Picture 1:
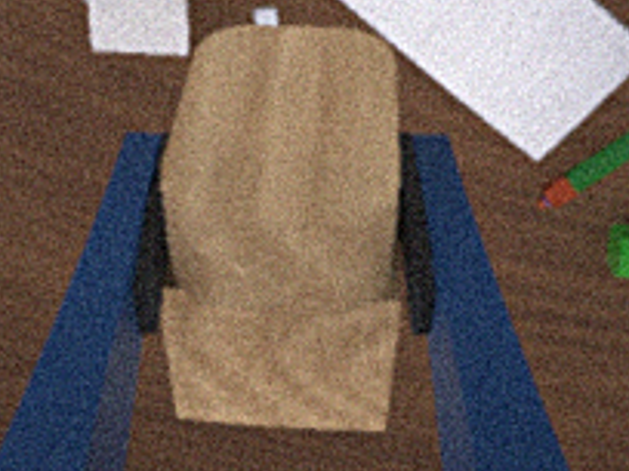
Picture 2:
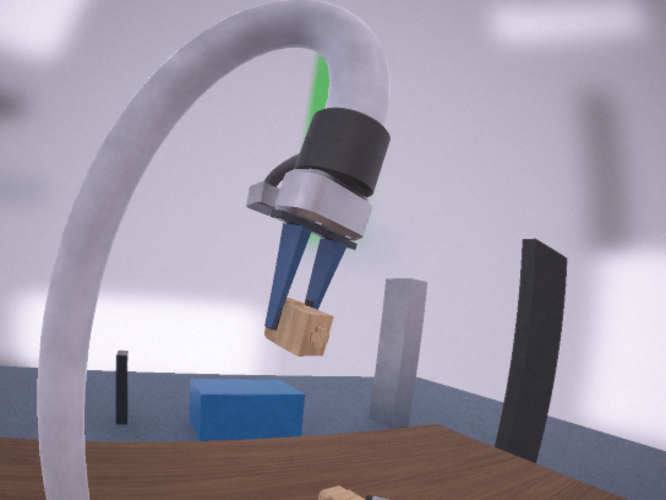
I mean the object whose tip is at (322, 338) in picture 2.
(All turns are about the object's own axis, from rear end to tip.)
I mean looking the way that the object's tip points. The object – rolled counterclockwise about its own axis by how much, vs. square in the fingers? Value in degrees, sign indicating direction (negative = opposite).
-4.0
